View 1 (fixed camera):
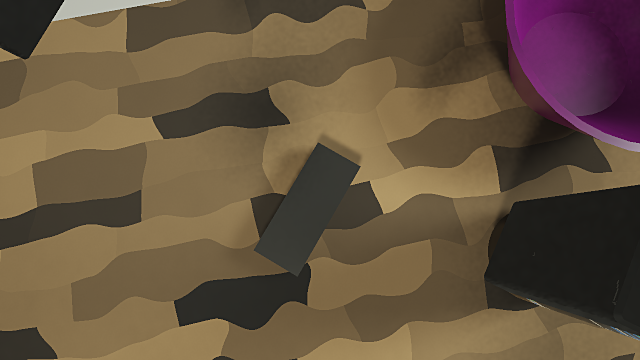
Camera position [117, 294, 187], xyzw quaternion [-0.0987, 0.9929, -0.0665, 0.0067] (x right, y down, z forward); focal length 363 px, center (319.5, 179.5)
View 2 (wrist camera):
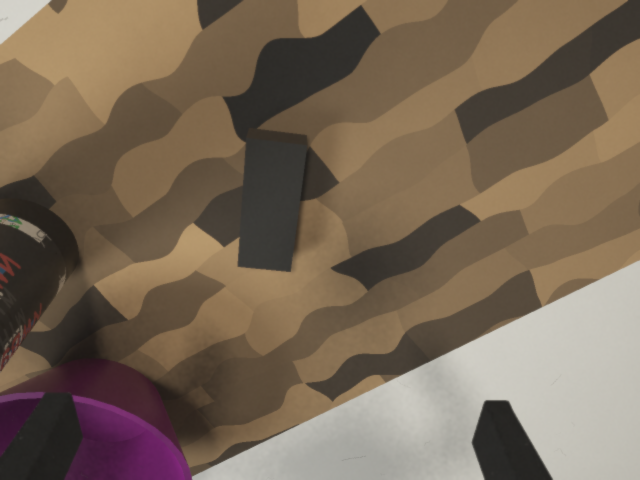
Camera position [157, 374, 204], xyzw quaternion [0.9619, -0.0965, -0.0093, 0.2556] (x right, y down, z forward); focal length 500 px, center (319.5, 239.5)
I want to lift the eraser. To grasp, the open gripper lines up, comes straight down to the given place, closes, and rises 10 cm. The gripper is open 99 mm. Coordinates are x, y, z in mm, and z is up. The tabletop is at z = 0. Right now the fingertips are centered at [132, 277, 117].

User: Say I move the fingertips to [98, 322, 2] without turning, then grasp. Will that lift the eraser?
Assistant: No.

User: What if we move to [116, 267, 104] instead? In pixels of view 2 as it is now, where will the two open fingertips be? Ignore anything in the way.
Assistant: [55, 410] and [408, 416]

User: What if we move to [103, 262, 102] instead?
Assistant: [25, 423] and [367, 427]

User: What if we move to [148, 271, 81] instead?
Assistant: [180, 324] and [493, 332]
